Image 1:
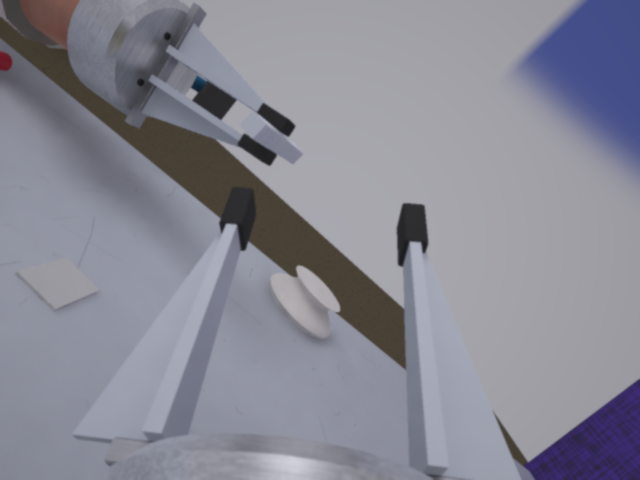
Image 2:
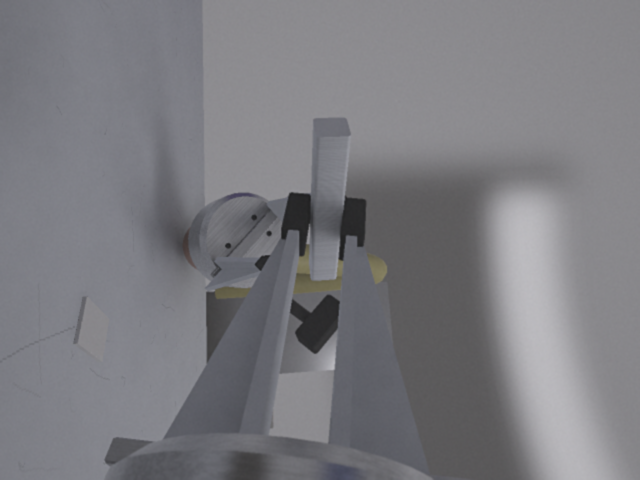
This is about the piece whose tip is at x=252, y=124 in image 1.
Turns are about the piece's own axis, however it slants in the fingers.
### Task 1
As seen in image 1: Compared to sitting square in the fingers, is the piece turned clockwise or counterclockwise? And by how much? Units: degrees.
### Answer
12° clockwise

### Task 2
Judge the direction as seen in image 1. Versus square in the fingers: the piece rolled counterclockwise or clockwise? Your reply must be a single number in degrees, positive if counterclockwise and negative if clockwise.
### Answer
-12

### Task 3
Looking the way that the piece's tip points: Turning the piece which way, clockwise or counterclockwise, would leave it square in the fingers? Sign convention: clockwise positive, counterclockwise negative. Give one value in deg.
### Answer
12

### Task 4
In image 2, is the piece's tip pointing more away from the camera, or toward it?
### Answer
Away
